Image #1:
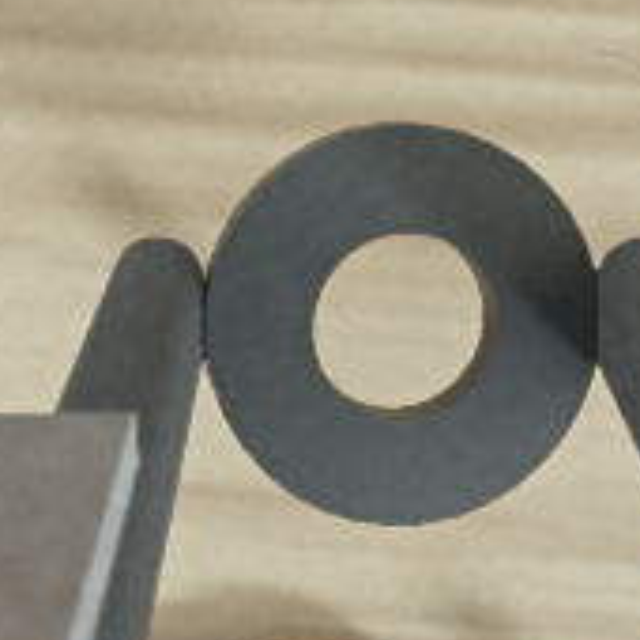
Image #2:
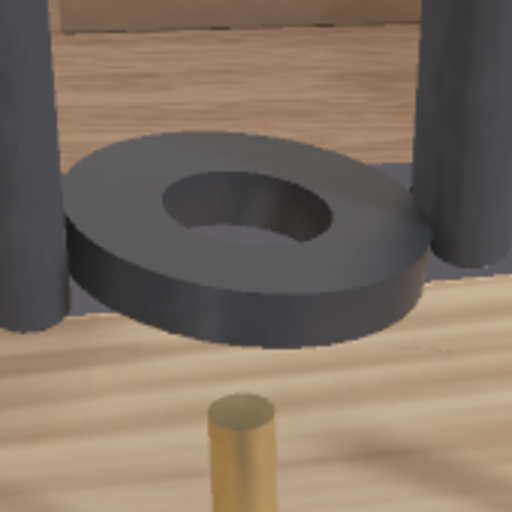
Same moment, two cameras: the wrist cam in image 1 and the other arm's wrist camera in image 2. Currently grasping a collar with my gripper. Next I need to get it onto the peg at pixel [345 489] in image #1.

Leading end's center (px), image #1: (394, 317)
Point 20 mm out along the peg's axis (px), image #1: (349, 555)
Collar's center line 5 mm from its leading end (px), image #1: (405, 326)
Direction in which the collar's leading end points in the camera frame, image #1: [-0.15, -0.10, 0.98]
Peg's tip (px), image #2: (241, 411)
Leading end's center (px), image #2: (241, 262)
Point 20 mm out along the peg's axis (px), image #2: (233, 219)
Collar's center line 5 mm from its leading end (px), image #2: (246, 215)
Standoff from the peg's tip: 5.5 mm
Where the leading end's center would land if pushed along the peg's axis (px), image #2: (243, 311)
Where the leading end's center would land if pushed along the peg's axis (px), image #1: (392, 307)

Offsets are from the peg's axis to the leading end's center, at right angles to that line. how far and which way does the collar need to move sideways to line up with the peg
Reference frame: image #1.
4.5 mm left

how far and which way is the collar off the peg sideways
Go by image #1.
4.5 mm right

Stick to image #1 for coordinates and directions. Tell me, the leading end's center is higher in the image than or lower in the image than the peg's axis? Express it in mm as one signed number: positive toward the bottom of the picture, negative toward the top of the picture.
-18.2

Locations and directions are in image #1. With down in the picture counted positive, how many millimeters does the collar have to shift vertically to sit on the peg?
18.2 mm

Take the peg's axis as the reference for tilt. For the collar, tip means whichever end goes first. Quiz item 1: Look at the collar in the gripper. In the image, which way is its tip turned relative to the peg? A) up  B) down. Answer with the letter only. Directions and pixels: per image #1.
B

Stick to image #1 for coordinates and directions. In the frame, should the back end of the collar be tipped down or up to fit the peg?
down

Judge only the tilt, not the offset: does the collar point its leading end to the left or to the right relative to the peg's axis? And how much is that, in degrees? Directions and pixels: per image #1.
8 degrees left

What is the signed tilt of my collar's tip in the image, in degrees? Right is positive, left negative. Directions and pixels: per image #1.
-8°
